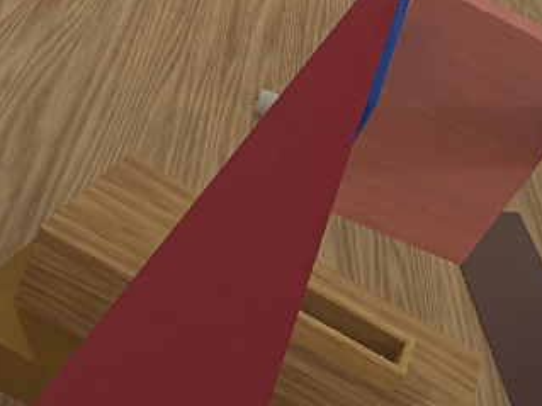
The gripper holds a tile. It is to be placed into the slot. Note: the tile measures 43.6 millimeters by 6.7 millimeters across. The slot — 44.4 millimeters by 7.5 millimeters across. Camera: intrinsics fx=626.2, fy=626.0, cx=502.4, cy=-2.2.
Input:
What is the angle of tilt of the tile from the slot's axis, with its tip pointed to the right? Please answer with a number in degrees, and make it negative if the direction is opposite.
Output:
0.0
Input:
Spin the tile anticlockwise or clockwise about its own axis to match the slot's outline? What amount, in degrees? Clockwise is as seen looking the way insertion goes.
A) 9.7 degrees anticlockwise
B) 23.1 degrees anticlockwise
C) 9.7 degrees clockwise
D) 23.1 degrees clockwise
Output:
C
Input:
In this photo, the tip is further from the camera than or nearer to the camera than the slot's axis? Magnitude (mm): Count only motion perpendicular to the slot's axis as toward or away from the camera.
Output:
6 mm nearer
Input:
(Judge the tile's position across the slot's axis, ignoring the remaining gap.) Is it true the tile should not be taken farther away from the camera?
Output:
No
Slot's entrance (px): x=336, y=314
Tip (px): x=383, y=223
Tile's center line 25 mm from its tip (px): x=430, y=154
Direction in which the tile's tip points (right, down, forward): [-0.50, 0.78, 0.37]
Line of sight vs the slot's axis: 38.5 degrees
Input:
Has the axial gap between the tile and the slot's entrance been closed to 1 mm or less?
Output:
No
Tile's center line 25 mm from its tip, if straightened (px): x=430, y=154
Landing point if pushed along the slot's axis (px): x=316, y=323
